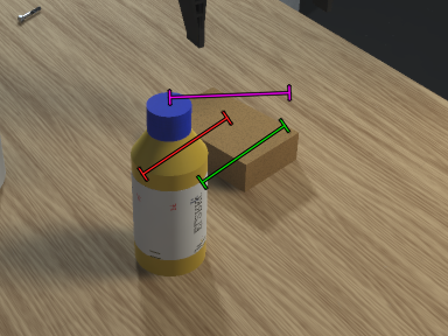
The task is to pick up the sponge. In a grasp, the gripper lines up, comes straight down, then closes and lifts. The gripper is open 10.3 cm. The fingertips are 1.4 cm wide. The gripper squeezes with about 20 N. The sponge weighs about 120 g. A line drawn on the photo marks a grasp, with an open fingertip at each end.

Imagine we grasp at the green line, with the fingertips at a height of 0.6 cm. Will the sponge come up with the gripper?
Yes
